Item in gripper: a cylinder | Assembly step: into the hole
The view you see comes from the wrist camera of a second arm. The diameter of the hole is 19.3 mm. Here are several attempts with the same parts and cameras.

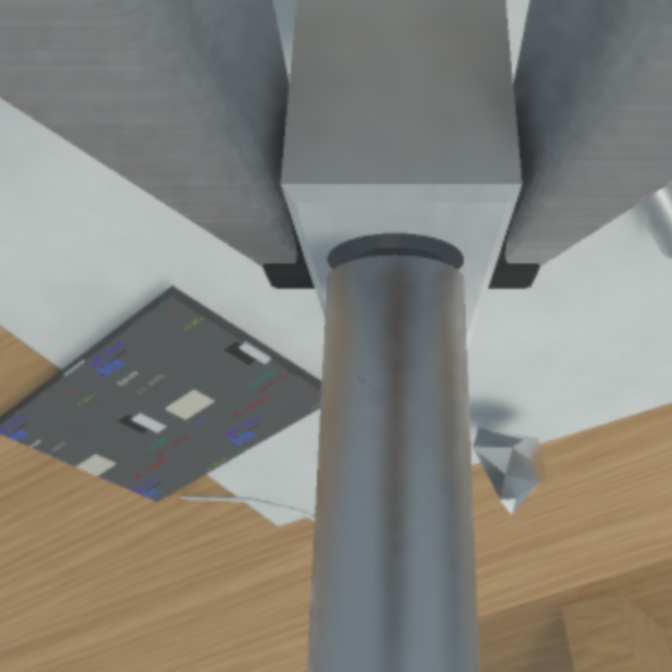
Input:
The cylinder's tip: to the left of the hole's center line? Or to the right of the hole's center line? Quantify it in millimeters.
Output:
0.0 mm
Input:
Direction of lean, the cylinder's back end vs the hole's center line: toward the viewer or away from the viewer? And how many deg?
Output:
0°
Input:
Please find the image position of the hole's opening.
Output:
(395, 261)
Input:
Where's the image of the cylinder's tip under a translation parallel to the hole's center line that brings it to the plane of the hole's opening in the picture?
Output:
(395, 261)

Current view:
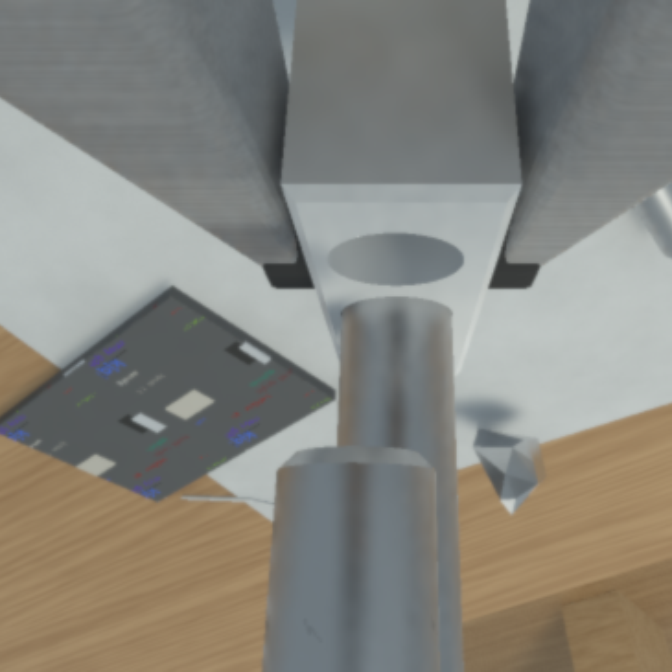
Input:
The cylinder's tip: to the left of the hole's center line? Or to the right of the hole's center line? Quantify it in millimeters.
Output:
4.7 mm left
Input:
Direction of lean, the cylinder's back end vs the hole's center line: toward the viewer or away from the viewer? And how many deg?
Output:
0°
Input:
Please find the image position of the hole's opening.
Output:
(395, 261)
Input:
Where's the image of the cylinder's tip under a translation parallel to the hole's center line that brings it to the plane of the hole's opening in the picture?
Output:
(362, 256)

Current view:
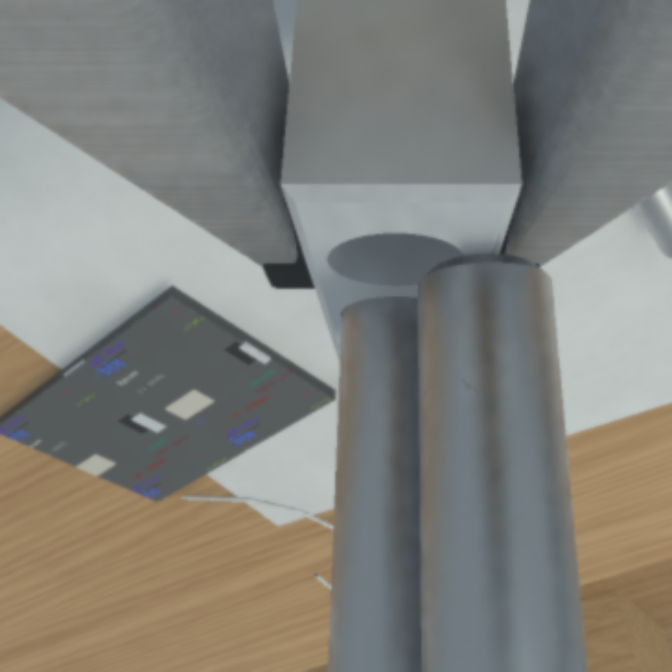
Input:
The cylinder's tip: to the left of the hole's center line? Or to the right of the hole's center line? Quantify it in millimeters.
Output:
12.5 mm right
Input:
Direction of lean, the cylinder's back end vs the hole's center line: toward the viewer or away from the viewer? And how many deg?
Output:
3° away
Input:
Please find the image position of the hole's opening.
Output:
(395, 261)
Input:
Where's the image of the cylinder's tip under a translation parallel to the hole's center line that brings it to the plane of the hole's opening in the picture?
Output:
(483, 268)

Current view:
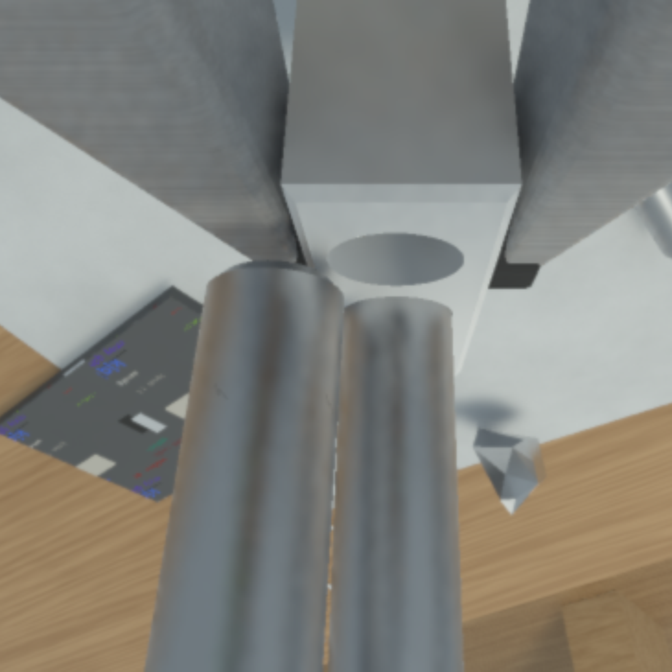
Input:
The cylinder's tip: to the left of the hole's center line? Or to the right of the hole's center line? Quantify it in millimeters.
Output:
16.4 mm left
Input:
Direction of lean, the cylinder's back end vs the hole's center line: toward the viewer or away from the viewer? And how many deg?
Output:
3° toward
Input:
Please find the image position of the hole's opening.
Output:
(395, 261)
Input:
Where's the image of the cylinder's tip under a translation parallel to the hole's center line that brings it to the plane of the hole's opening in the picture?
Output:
(279, 265)

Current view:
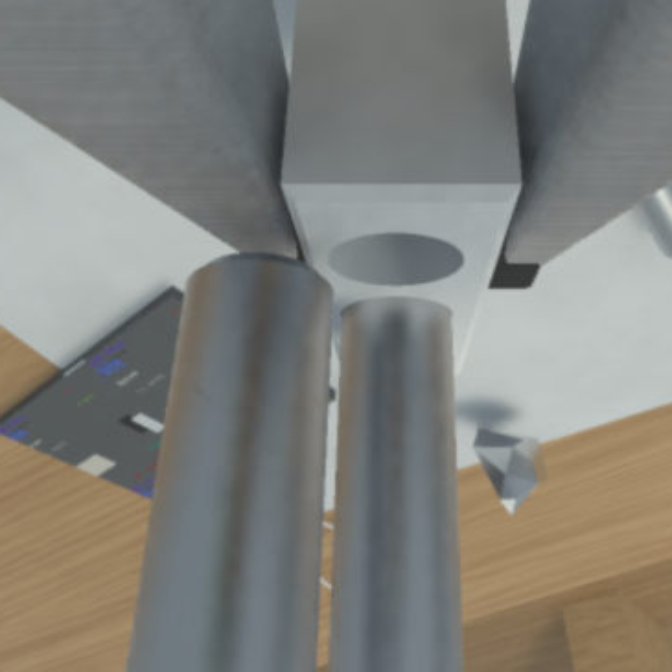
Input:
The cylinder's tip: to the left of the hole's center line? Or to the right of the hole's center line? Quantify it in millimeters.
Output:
18.0 mm left
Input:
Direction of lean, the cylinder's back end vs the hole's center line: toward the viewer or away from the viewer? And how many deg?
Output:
3° toward
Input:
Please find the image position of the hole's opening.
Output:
(395, 261)
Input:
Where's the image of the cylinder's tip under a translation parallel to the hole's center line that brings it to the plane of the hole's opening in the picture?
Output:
(265, 250)

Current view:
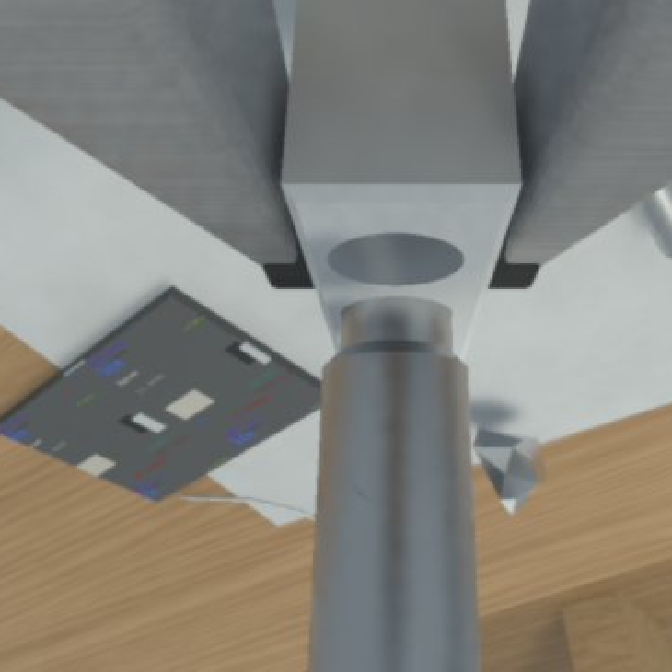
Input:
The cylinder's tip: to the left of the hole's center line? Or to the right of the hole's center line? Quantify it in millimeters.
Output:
0.0 mm
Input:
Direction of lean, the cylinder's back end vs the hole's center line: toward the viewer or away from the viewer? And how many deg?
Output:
0°
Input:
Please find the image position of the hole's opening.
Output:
(395, 261)
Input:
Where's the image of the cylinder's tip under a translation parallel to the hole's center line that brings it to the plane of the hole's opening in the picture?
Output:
(395, 261)
